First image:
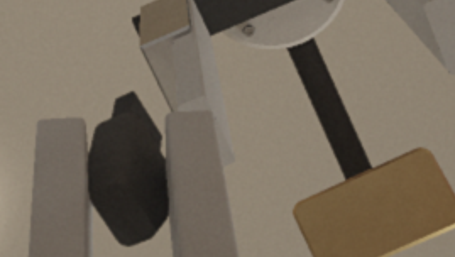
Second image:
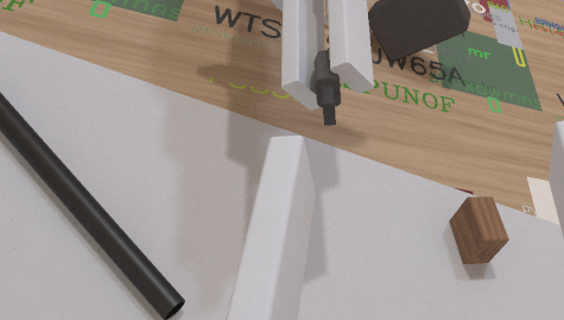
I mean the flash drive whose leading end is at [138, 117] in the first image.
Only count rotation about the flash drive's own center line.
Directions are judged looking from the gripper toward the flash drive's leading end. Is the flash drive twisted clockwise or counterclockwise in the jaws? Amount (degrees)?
27° counterclockwise
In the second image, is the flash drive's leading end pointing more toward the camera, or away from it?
Toward
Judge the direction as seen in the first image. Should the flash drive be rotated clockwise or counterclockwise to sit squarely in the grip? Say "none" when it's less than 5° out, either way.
Clockwise
